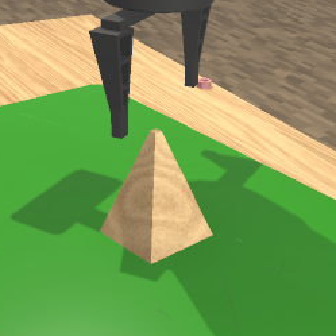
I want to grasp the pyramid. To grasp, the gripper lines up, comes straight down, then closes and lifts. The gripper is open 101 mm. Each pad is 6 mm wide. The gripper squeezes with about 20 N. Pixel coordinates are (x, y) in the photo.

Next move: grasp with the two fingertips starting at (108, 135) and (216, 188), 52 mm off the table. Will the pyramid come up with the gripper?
Yes
